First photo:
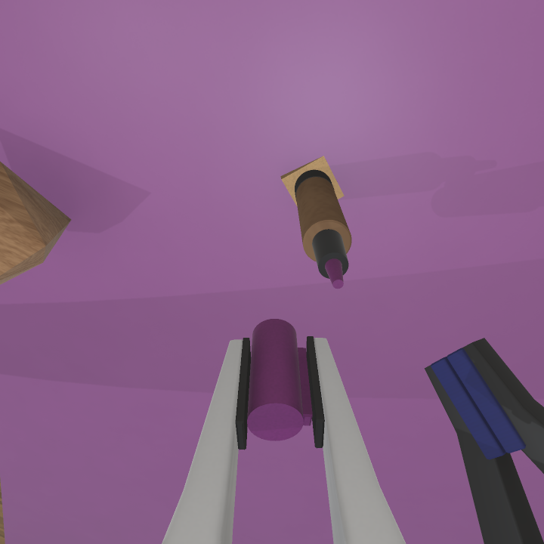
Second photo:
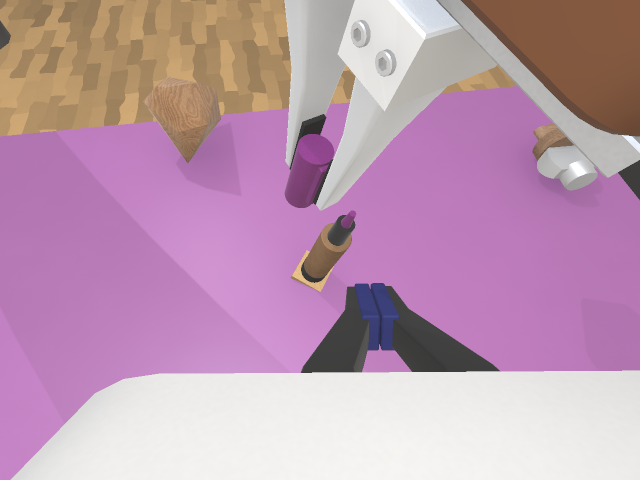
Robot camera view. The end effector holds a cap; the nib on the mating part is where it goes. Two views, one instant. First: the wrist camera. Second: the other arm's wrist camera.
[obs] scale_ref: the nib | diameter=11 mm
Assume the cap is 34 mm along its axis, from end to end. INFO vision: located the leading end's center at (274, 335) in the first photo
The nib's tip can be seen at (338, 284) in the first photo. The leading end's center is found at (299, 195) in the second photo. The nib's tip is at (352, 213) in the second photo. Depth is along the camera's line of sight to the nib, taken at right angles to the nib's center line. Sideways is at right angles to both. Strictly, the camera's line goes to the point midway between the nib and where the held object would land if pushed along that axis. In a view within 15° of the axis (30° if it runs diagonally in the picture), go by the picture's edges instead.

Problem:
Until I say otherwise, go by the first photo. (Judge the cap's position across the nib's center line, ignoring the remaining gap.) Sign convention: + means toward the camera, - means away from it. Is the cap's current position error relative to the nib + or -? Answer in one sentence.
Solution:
The error is -.
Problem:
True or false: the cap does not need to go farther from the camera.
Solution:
True
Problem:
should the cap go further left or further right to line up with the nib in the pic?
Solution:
further right
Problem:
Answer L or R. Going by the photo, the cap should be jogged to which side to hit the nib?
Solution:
R
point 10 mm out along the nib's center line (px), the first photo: (343, 303)
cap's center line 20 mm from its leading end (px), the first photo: (274, 381)
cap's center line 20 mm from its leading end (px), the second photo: (308, 170)
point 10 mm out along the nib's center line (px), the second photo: (360, 203)
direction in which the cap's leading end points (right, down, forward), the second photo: [-0.24, 0.40, 0.89]
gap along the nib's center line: 1.3 mm
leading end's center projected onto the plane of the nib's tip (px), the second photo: (299, 196)
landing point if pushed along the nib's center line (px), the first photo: (274, 333)
